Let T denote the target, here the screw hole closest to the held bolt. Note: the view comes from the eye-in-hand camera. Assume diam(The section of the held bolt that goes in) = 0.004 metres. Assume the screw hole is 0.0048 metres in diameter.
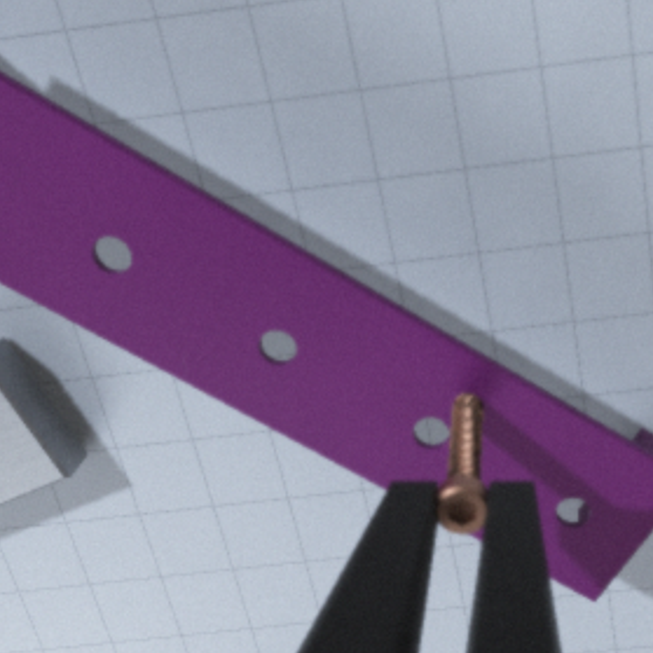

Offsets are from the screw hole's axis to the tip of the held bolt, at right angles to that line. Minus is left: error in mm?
4.0 mm
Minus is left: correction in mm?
-4.0 mm
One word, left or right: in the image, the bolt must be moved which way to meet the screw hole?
left
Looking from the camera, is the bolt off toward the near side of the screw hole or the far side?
Near side
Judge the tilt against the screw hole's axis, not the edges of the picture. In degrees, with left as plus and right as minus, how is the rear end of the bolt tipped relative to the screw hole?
-3°
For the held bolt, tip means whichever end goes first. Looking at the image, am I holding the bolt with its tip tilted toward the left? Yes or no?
Yes
